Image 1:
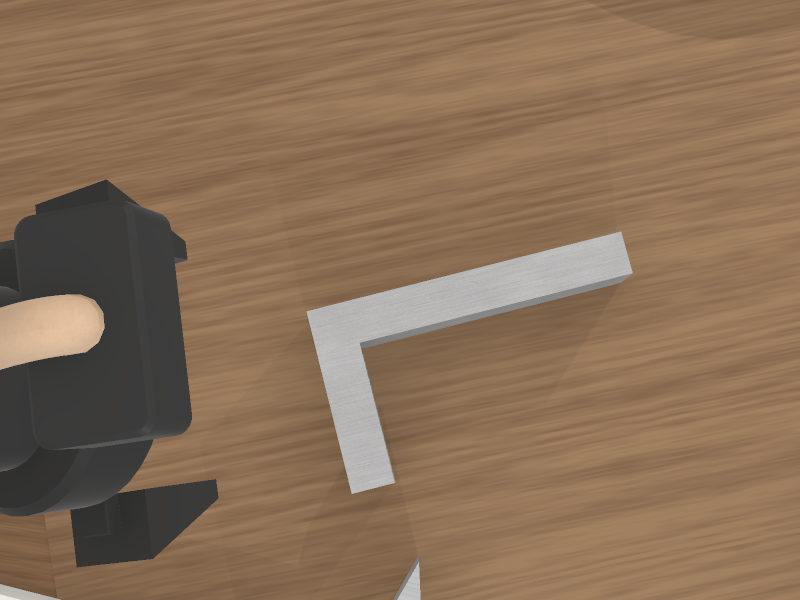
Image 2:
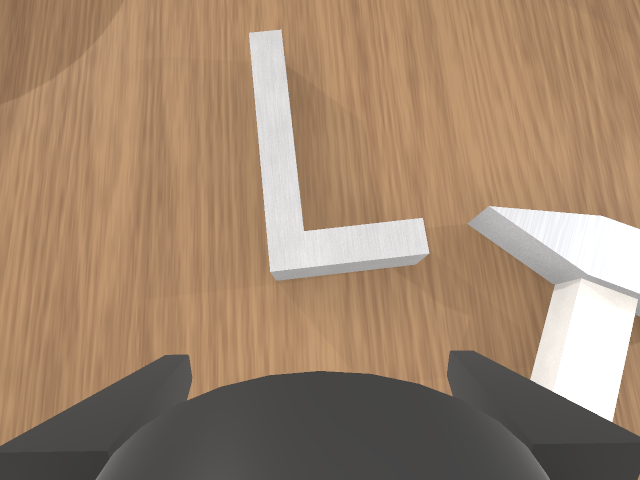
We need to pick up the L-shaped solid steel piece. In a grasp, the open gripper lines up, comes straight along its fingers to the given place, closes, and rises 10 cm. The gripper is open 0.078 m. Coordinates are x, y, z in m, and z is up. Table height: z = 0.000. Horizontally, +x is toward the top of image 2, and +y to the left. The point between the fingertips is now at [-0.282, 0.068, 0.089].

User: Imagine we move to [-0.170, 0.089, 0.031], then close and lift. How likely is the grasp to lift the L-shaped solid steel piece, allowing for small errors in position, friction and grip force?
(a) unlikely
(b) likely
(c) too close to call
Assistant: c
